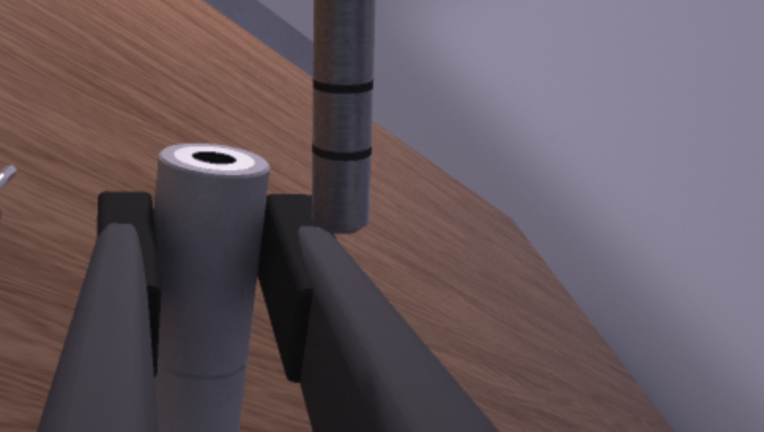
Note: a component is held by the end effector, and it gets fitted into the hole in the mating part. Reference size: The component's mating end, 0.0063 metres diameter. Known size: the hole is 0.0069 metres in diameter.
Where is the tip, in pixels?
(339, 226)

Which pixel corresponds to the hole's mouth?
(214, 158)

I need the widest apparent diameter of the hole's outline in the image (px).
46

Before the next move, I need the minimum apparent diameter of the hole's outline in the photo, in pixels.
13

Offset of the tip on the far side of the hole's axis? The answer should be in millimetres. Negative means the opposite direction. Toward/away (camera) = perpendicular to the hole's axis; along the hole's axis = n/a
-24.9

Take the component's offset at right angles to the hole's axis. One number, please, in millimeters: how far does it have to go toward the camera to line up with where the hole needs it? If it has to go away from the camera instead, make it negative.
-24.9 mm

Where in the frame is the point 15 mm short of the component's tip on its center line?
(342, 99)

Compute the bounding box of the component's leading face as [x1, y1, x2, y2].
[320, 218, 360, 234]

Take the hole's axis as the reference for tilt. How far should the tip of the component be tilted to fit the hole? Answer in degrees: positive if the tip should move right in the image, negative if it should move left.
-6°

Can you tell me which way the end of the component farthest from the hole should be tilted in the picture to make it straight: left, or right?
Right

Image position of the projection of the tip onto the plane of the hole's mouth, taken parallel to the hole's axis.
(338, 235)

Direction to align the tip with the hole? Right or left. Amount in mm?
16.9 mm left

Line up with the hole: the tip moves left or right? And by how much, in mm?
16.9 mm left
